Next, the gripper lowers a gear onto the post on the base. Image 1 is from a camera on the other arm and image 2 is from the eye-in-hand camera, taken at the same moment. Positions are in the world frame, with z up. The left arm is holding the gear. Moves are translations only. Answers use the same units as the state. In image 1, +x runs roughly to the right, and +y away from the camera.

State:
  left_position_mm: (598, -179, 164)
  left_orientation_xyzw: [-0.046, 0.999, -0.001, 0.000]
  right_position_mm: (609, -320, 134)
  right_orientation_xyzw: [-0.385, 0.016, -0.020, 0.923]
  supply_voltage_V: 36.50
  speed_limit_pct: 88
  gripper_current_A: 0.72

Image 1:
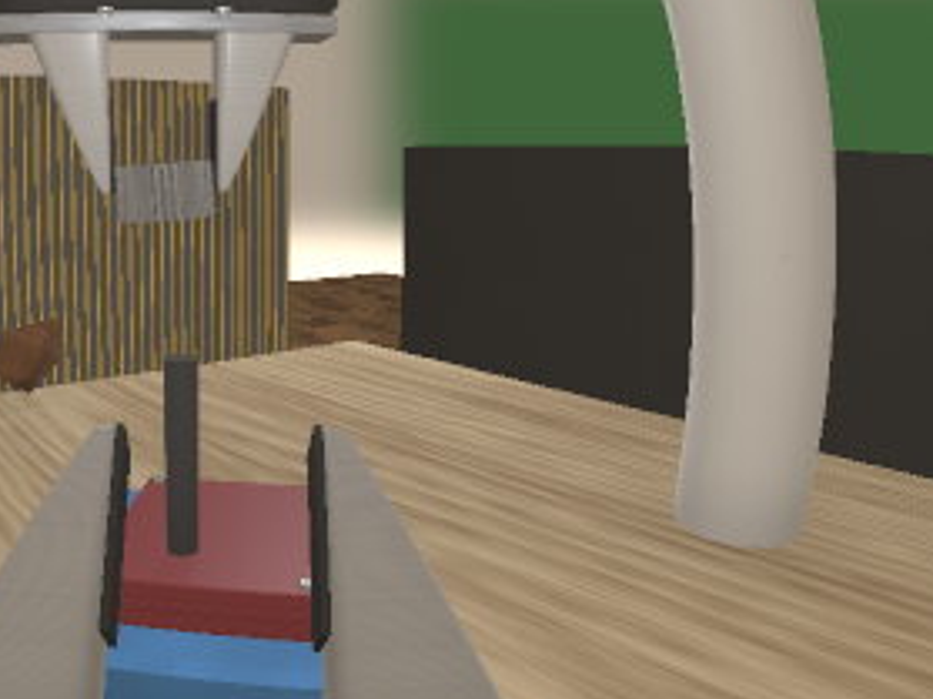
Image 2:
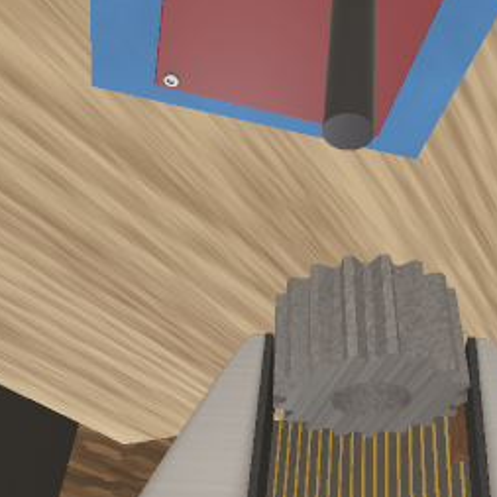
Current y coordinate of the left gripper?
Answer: -179 mm

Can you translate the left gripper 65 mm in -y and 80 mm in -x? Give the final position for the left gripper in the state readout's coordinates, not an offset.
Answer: (518, -244, 164)
